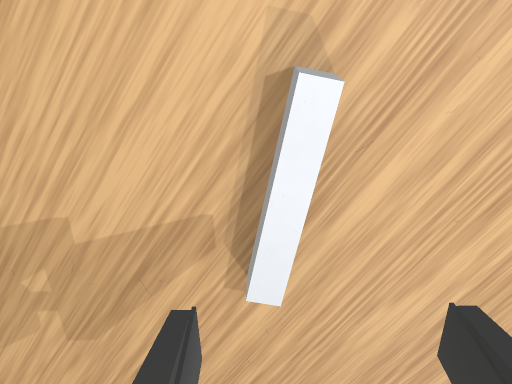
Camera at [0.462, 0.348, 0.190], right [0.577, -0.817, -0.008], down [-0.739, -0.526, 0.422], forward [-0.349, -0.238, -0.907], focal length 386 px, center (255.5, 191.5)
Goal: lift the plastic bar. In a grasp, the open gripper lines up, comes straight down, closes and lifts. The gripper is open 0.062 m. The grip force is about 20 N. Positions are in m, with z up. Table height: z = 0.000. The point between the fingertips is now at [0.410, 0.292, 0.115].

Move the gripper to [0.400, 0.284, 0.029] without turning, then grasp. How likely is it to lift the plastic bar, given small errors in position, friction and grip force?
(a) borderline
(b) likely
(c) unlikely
c
